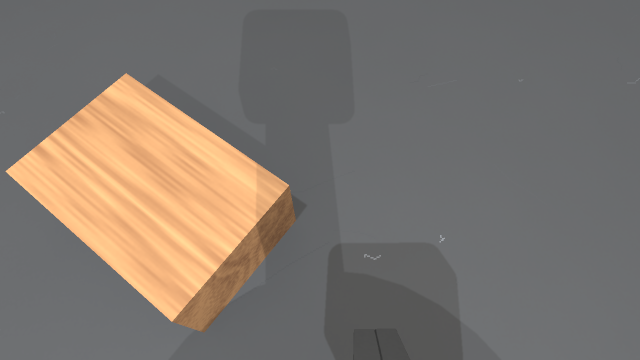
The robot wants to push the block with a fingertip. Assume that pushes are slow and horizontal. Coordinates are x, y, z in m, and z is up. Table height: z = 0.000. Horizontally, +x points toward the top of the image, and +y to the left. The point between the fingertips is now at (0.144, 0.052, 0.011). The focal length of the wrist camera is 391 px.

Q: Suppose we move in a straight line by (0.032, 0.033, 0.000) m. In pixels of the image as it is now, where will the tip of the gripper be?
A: (229, 213)

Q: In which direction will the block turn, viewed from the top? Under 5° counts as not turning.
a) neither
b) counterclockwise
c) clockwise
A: b

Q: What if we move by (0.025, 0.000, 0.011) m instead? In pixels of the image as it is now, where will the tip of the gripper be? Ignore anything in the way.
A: (371, 228)

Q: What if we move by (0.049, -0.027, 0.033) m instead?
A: (521, 62)

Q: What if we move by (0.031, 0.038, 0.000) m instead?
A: (209, 218)
